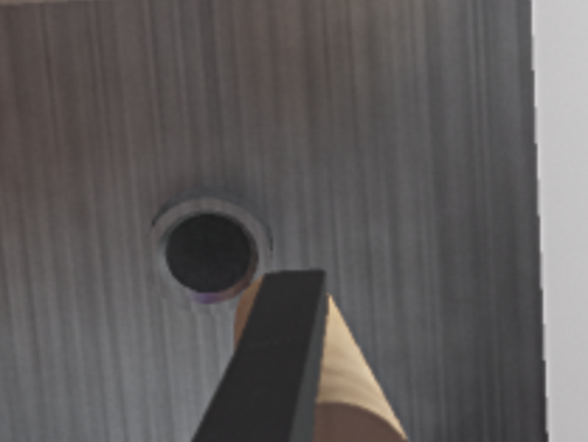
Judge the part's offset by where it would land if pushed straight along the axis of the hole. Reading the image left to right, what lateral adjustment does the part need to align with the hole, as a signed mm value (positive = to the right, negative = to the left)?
-10.4 mm
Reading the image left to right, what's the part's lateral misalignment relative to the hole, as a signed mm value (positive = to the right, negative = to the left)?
+10.4 mm
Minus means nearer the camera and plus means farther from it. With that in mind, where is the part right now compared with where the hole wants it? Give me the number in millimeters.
-12.6 mm
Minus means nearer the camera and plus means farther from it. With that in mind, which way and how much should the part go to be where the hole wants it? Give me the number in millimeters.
+12.6 mm
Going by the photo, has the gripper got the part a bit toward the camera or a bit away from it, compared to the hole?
A bit toward the camera, 12.6 mm.
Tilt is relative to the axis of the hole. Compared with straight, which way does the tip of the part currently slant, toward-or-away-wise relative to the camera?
Away from the camera
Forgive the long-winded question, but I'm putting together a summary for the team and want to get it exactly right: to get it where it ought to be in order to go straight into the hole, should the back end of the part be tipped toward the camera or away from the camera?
Away
